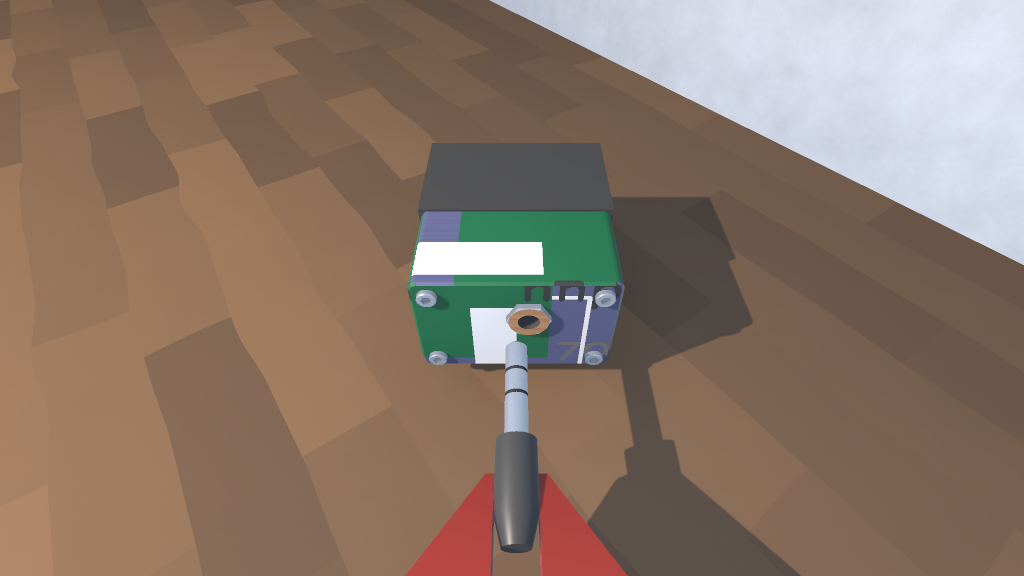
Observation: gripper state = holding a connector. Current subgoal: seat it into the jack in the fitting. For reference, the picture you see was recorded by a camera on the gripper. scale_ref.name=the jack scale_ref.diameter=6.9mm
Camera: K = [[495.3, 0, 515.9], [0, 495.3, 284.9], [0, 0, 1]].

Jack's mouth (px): [528, 322]
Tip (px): [516, 345]
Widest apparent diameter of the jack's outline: 22 px
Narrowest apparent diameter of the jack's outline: 14 px
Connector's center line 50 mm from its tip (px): [516, 523]
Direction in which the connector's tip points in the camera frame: [0.00, -0.73, 0.68]
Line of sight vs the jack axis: 51°
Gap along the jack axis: 8.9 mm
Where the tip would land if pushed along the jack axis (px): [516, 322]
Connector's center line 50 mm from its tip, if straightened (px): [516, 523]
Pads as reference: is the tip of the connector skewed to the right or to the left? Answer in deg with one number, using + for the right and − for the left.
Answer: 0
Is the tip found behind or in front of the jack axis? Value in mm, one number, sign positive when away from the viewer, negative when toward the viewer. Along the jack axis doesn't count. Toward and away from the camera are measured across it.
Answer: -0.1
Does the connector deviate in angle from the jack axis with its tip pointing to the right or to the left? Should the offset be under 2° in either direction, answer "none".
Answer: none
